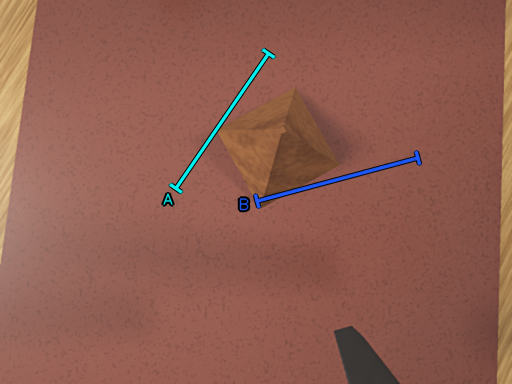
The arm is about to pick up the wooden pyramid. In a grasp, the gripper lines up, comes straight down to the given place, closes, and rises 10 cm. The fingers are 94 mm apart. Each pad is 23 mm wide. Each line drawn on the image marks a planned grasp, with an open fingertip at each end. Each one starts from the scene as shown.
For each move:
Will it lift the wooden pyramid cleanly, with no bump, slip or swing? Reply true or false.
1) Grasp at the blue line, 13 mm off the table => false
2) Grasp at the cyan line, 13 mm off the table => false
